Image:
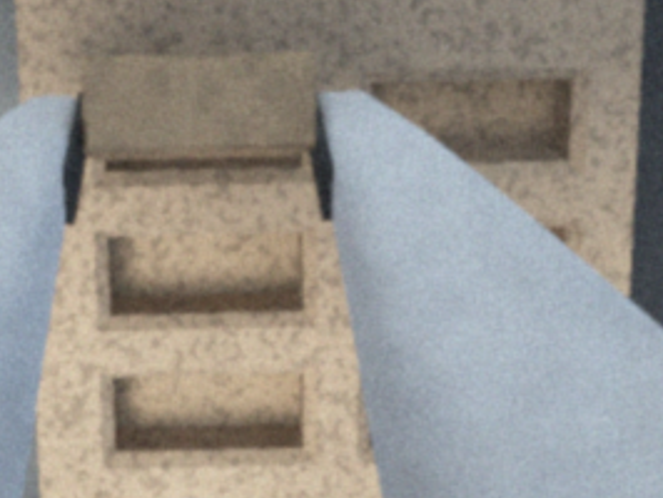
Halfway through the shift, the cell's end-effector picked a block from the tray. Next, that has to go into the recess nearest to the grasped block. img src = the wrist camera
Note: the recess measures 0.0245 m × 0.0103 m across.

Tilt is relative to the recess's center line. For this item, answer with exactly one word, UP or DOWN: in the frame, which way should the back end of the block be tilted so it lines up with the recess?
DOWN
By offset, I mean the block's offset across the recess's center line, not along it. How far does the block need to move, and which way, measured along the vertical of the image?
2.6 mm toward the bottom
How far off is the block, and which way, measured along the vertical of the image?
2.6 mm toward the top
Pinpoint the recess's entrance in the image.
[203, 131]
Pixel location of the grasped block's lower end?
[193, 117]
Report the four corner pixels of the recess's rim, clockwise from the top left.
[101, 91], [304, 86], [304, 170], [104, 175]
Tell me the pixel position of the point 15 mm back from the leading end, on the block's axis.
[197, 106]
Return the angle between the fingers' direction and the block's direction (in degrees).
27
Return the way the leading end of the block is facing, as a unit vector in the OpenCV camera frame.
[-0.02, 0.04, 1.00]
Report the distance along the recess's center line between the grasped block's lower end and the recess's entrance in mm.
Hard to tell from nearly end-on: roughly 0 to 14 mm. A side view would settle it.
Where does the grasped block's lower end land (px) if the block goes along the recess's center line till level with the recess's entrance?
[192, 110]
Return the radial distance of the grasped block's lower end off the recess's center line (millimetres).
2.9
